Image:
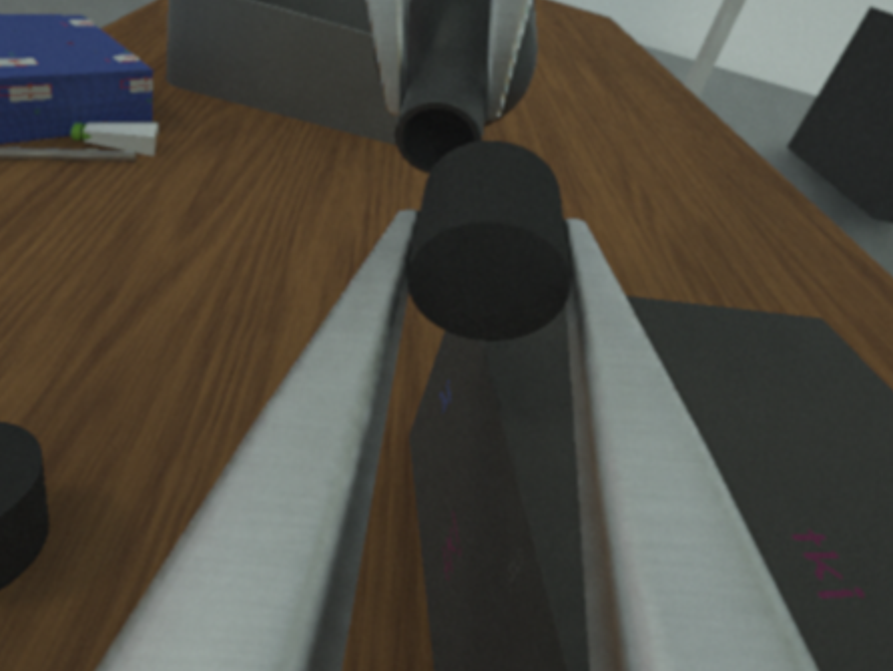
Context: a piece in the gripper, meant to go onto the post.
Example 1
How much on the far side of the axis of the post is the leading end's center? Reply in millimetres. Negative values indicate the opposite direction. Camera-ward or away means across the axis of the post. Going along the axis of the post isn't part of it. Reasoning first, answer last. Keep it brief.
Leading end at [492, 199], post at [438, 140]
Gap along the axis ≈ 27.3 mm
Pushed straight on, it lands at [495, 133]
Its miss has a component of 14.8 px toward the camera
Scale that way ≈ 3.43 px/mm
Offset = 14.8 / 3.43 = 4.3 mm
Final answer: -4.3

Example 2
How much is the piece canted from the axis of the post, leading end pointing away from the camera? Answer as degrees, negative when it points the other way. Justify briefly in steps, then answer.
If it were straight, the piece would be seen about 37° from end-on
It's seen about 36° from end-on
Its back end leans 37 - 36 = 1° toward the camera, so its leading end points away from the camera
Final answer: +1

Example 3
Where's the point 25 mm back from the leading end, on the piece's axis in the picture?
[488, 280]

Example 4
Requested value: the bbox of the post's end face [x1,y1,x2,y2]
[396, 102, 480, 175]

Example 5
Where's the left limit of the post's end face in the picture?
[396, 134]

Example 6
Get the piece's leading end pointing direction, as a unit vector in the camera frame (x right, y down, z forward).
[0.05, -0.60, 0.80]

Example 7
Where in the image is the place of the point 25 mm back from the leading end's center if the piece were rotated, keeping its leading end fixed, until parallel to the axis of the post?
[487, 282]
